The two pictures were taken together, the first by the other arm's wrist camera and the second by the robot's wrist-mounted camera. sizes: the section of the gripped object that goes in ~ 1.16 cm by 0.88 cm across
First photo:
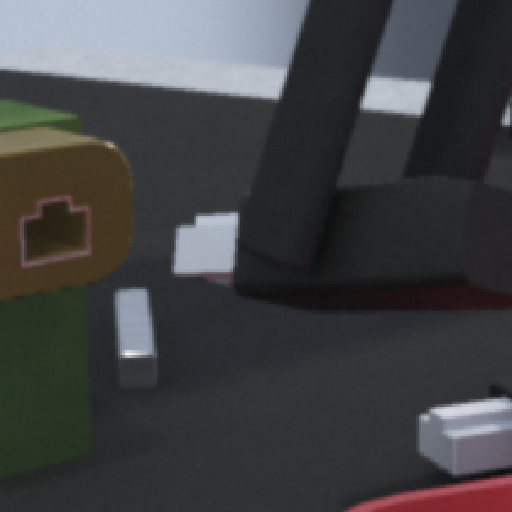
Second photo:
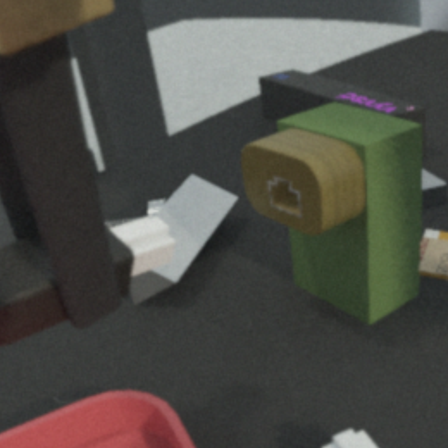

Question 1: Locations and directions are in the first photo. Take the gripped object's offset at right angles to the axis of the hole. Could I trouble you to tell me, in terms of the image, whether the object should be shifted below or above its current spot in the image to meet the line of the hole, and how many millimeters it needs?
Below, 3.8 mm
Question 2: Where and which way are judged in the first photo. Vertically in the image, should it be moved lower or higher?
Lower
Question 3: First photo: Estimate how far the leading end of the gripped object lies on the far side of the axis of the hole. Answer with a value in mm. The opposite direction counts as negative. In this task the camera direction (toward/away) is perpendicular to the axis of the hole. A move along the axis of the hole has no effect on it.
-2.5
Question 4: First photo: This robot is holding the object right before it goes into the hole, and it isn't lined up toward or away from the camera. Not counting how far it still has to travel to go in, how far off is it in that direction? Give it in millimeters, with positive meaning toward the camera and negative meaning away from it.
+2.5 mm
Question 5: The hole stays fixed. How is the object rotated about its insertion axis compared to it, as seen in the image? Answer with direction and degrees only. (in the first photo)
clockwise 19 degrees
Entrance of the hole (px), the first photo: [55, 236]
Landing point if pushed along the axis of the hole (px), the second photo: [281, 184]
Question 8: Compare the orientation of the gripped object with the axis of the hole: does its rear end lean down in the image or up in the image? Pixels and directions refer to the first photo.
Up
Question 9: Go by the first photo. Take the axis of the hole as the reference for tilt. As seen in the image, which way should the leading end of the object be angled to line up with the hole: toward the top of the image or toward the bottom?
top
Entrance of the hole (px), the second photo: [284, 199]
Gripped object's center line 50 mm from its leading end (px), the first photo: [486, 243]
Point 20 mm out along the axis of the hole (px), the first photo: [126, 259]
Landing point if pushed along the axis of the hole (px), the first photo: [50, 209]
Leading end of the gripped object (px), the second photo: [159, 239]
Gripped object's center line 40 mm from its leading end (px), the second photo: [20, 288]
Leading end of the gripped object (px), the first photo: [204, 257]
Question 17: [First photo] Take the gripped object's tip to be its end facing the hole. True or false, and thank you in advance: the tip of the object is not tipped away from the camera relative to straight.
True
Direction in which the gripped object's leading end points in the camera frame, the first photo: [-0.63, 0.07, 0.77]
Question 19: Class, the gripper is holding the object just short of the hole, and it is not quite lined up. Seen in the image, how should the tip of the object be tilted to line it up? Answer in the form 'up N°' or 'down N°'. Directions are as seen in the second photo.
up 6°
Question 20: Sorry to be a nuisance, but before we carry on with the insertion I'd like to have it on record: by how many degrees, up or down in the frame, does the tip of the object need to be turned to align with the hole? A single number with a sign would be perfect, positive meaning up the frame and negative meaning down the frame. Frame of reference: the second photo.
+6°
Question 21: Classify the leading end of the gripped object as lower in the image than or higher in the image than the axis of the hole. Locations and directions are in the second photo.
Higher
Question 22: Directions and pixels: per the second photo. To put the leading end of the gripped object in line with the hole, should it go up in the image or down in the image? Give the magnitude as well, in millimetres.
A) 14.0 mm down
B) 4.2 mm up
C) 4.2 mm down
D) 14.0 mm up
C
